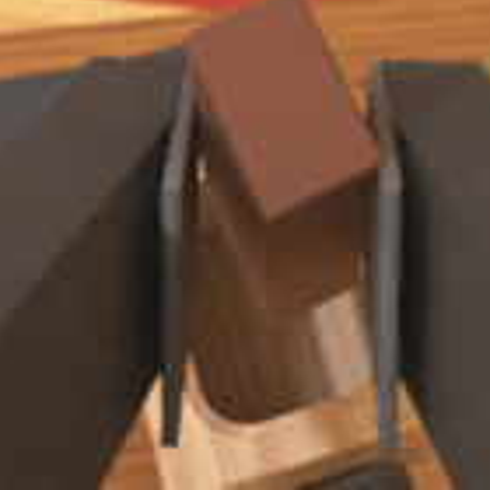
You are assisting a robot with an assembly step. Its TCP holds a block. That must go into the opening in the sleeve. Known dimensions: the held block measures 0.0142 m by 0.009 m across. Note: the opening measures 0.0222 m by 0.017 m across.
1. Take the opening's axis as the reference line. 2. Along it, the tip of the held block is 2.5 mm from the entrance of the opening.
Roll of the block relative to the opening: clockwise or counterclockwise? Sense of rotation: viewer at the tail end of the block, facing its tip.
counterclockwise

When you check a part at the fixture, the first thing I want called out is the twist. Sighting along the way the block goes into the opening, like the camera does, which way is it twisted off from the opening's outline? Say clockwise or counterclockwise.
counterclockwise

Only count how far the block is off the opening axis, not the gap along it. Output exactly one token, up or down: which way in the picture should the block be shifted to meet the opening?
down

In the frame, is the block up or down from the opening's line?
It's up from the line in the frame.

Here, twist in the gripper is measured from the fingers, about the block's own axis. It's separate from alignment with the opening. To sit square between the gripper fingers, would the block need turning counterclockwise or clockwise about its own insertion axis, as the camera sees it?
Clockwise

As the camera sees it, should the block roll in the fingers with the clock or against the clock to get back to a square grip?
with the clock
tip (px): (280, 235)
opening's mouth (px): (268, 283)
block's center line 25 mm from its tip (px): (281, 181)
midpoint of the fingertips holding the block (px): (282, 168)
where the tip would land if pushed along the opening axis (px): (280, 239)
